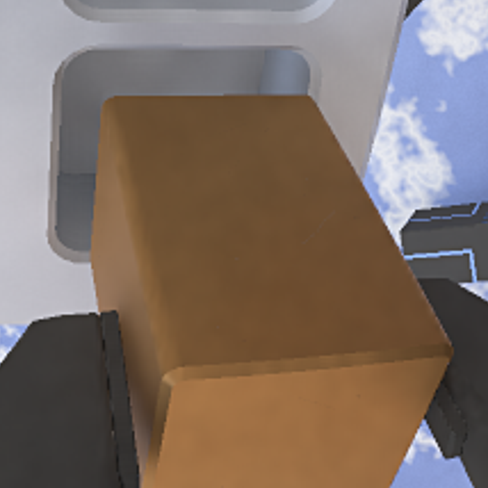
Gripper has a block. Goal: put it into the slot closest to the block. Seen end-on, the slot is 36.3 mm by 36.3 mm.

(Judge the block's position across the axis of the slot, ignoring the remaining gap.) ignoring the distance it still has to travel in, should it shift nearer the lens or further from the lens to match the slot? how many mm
nearer the lens, 1.9 mm
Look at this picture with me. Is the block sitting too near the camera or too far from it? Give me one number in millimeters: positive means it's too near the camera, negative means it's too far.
-1.9 mm
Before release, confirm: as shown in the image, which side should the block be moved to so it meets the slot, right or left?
Left
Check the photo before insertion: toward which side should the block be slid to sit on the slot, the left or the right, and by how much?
The left, 1.4 mm
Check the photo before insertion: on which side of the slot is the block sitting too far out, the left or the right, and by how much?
The right, 1.4 mm
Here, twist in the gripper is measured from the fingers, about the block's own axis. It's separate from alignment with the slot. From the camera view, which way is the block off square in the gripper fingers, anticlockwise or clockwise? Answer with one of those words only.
clockwise
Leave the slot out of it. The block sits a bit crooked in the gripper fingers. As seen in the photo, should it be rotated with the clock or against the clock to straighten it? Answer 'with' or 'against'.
against
